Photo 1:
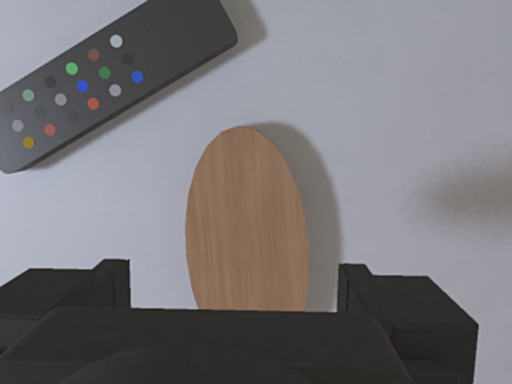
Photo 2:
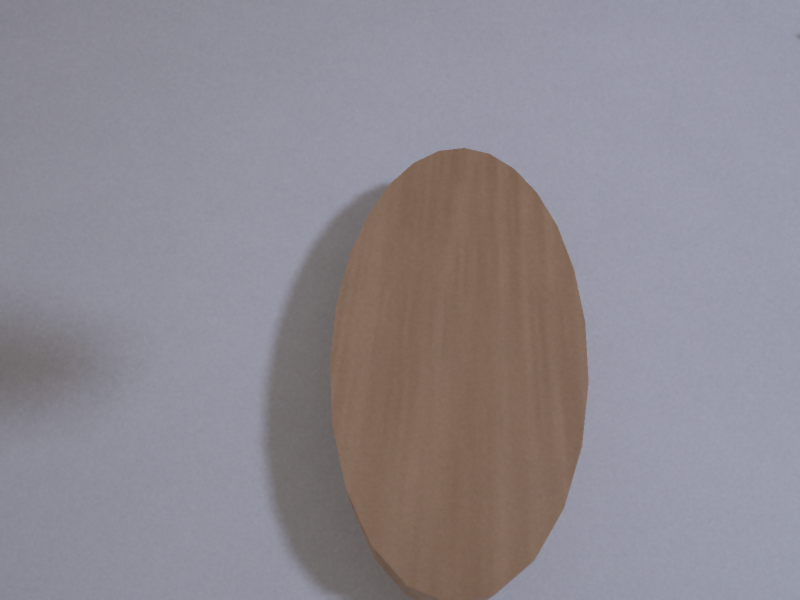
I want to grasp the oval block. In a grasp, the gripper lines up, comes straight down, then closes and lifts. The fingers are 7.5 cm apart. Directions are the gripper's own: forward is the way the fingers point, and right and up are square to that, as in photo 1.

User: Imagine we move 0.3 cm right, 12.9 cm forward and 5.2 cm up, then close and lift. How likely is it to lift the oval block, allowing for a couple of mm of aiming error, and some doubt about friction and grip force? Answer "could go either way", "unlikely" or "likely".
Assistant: could go either way
